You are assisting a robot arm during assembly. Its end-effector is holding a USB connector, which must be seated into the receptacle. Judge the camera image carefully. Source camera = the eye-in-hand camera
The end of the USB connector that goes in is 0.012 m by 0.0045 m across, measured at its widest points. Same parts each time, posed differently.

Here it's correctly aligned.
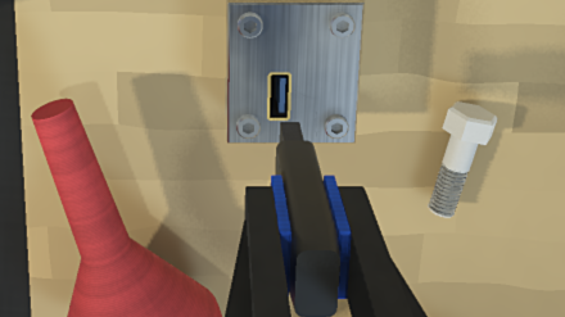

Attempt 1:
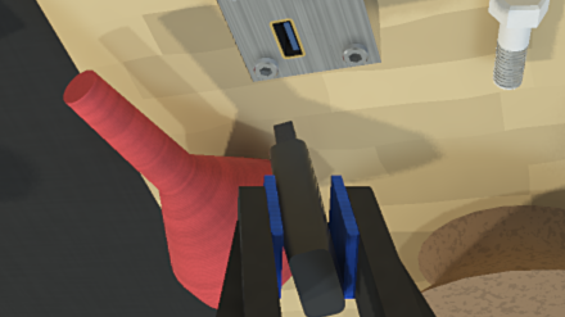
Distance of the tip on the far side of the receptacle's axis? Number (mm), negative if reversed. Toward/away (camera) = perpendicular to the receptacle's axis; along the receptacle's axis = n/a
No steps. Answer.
5.4
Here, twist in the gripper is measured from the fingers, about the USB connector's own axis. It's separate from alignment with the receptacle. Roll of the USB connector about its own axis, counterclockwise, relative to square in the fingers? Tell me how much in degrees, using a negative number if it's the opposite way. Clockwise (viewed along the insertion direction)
17
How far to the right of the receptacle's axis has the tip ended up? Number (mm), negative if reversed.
1.9
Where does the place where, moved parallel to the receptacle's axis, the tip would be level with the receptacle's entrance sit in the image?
[294, 54]
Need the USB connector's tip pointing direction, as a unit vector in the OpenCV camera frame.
[0.00, -0.33, 0.94]

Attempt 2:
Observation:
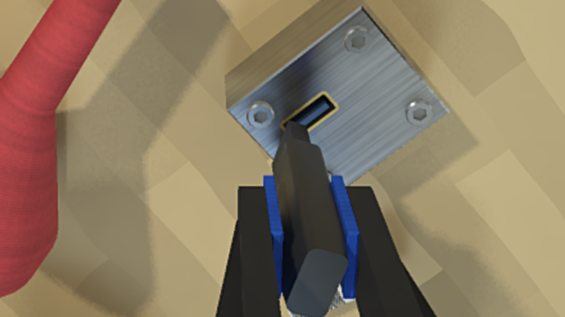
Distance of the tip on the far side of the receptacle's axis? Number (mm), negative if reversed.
4.0
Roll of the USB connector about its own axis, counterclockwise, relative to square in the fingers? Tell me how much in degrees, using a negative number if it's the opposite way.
-18
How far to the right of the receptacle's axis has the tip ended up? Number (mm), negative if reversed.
-6.0
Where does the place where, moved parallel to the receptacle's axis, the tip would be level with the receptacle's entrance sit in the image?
[287, 137]
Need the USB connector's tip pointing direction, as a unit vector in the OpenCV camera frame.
[0.00, -0.33, 0.94]

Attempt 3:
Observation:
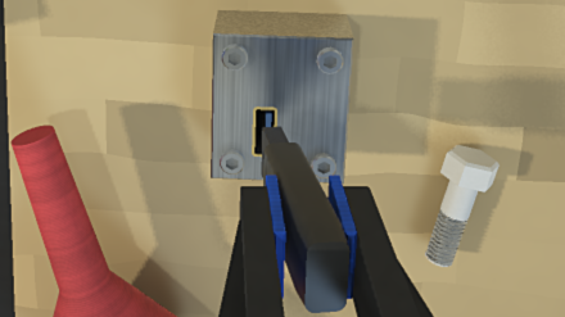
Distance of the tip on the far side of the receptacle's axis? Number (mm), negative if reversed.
-3.6
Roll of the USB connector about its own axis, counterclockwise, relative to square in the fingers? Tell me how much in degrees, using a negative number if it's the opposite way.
0
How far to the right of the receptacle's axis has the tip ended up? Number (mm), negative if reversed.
1.6
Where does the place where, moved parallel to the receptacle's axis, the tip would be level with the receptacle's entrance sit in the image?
[271, 119]
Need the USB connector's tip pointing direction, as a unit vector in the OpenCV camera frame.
[-0.11, -0.28, 0.95]

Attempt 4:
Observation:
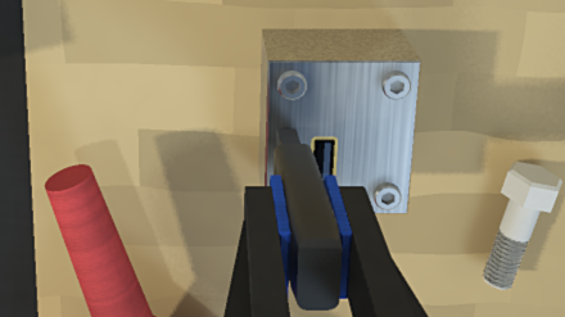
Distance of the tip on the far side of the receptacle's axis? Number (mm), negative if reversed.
-4.9
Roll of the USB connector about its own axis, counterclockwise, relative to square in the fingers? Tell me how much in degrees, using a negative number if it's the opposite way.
0
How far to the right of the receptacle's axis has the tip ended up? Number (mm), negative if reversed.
-7.8
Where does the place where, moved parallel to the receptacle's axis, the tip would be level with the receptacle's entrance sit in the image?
[285, 151]
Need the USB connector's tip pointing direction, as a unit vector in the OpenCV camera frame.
[-0.02, -0.26, 0.97]

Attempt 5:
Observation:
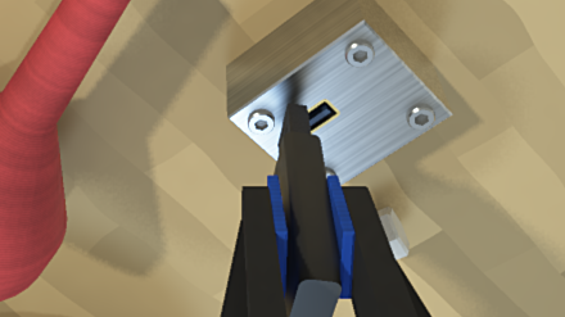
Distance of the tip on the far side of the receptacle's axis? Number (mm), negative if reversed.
-2.4
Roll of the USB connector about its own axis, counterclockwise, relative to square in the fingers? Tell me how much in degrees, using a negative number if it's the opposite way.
-9
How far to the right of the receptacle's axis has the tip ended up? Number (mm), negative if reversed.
-4.2
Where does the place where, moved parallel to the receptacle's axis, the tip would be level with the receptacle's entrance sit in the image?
[290, 115]
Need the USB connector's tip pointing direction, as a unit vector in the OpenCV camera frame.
[0.01, -0.51, 0.86]

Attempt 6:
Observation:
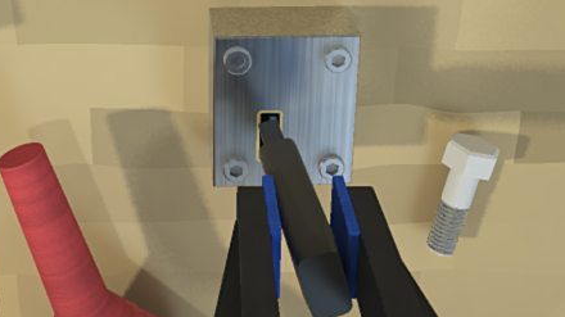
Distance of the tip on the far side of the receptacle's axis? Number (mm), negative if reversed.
-2.4
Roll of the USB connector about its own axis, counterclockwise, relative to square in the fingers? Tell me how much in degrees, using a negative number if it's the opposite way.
16
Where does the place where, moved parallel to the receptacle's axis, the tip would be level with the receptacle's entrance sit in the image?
[269, 127]
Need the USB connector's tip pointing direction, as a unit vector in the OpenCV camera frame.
[-0.10, -0.35, 0.93]
